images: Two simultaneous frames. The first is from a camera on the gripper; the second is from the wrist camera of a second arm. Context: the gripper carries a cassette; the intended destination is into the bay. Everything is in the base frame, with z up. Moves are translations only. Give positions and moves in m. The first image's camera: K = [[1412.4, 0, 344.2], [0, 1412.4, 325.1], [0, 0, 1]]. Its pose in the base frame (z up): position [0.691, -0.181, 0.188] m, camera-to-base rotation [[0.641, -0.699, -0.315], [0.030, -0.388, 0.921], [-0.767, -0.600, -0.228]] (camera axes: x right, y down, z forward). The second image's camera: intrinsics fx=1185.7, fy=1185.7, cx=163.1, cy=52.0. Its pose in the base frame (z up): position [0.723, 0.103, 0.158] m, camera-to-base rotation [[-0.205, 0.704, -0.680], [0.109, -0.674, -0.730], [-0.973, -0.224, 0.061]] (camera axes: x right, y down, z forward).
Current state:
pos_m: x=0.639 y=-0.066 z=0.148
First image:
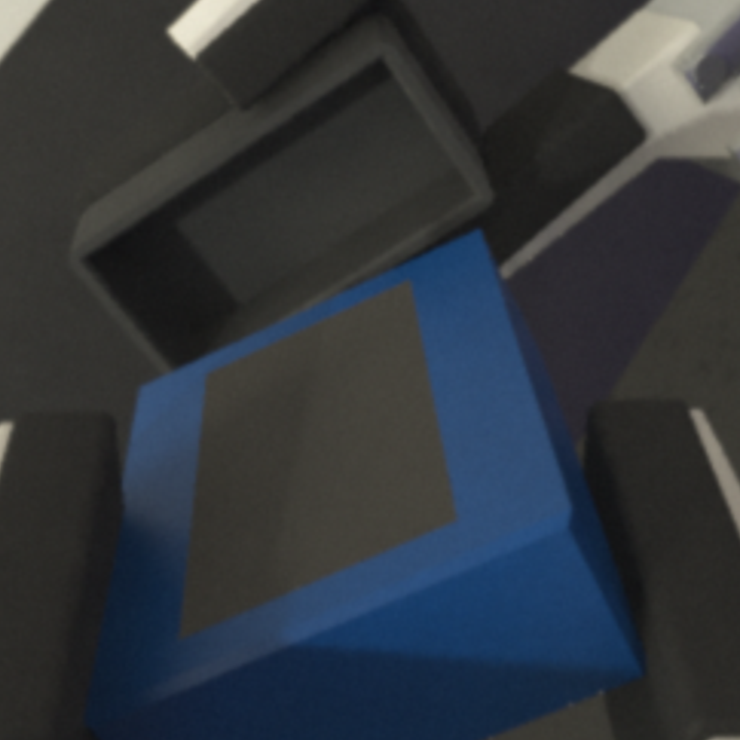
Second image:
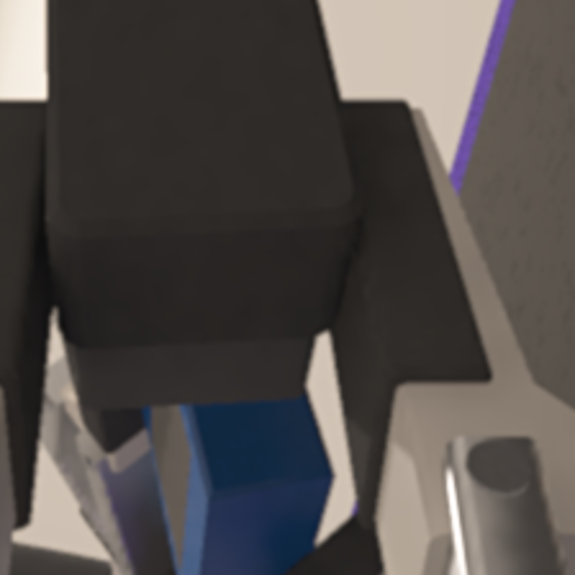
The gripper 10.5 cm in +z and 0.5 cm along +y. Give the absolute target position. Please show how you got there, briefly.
Now at x=0.639 y=-0.066 z=0.148
Move by x=0.000 y=0.005 z=0.105
x: 0.639 + 0.000 = 0.639
y: -0.066 + 0.005 = -0.061
z: 0.148 + 0.105 = 0.253
Answer: x=0.639 y=-0.061 z=0.253
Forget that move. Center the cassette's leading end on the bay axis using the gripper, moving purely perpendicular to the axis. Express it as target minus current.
x=0.000 y=-0.001 z=0.009
